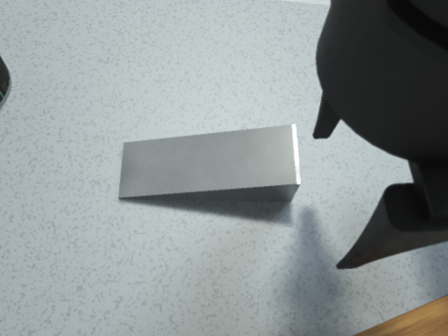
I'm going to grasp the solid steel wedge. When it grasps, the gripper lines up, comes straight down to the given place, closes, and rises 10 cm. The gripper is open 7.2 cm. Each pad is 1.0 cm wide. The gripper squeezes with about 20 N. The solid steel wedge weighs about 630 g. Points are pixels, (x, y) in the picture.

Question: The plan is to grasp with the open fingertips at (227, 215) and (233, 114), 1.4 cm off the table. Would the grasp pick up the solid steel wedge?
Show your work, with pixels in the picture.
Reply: Way in: clear.
The fingers overlap it by 1.0 cm from their tips.
Width at the pads: 4.0 cm
Once gripped, the pads press on it head-on.
Weight: about 630 g
Center of mass: (229, 166), 0.1 cm horizontally from the middle of where it's gripped
The pads can hold that.
Answer: Yes
